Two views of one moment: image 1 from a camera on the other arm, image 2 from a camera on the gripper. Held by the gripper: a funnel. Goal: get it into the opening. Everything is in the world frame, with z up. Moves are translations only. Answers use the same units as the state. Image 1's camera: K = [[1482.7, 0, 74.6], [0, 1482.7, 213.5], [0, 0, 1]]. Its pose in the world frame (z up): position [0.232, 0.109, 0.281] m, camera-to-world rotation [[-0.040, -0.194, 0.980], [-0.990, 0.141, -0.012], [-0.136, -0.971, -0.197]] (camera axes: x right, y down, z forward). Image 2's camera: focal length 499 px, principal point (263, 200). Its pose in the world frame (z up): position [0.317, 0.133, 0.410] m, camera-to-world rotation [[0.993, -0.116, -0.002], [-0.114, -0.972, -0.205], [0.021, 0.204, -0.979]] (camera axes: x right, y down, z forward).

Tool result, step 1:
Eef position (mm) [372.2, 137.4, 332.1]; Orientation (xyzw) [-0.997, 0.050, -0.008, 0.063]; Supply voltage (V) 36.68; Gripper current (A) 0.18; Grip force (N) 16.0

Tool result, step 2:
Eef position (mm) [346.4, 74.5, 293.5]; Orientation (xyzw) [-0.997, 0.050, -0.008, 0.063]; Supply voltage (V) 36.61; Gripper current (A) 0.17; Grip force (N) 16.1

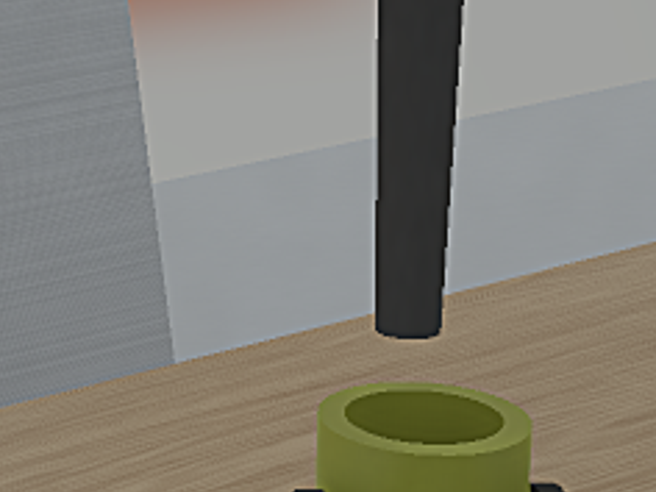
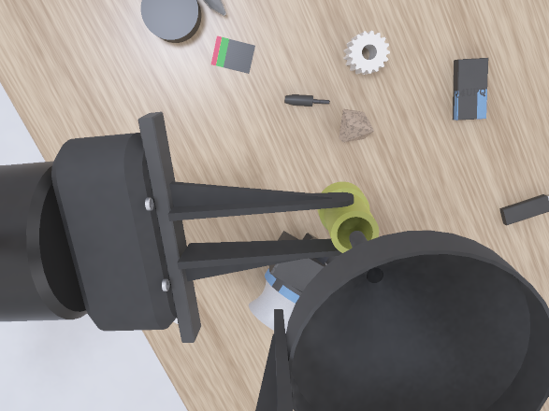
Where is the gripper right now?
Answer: [346.4, 74.5, 293.5]
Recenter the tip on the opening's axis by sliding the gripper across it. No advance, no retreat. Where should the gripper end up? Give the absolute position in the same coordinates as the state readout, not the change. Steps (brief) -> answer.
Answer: Now at [346.4, 74.5, 293.5]
Move by [0.7, -1.8, -0.2]
x: 346.4 + 0.7 = 347.1
y: 74.5 - 1.8 = 72.7
z: 293.5 - 0.2 = 293.3
Answer: [347.1, 72.7, 293.3]
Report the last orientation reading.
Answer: [-0.997, 0.050, -0.008, 0.063]
